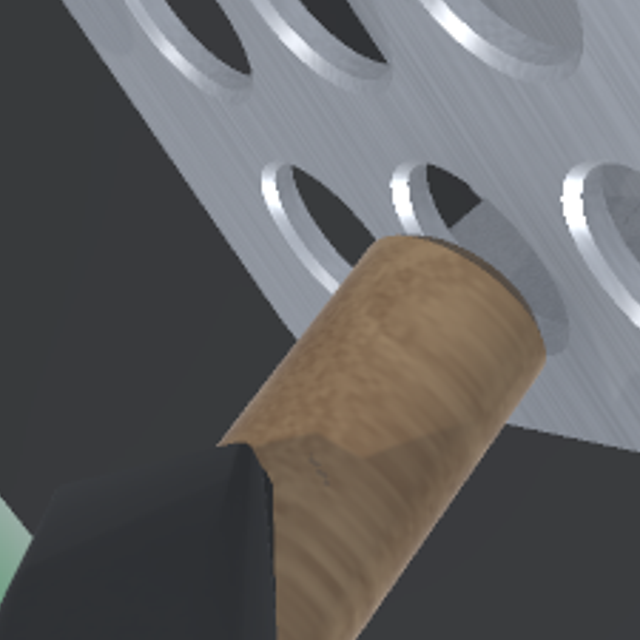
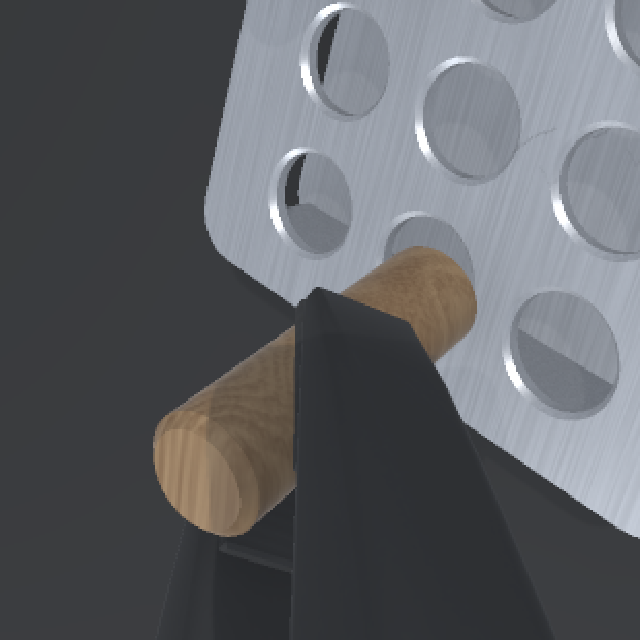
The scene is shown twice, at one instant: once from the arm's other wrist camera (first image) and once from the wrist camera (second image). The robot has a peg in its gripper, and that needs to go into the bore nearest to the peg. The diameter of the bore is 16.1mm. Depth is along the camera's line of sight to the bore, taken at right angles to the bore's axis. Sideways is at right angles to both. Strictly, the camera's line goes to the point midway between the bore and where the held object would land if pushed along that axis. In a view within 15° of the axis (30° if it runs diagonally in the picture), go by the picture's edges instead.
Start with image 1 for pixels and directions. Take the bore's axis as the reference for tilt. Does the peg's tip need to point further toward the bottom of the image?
Yes

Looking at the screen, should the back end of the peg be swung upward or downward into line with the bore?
upward

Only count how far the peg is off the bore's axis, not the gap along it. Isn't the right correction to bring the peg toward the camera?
No

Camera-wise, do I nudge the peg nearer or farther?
farther

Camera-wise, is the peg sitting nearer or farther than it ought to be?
nearer

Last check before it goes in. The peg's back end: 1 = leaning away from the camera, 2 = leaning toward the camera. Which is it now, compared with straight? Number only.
2

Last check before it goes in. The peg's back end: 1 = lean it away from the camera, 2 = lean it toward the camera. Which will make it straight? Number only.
1
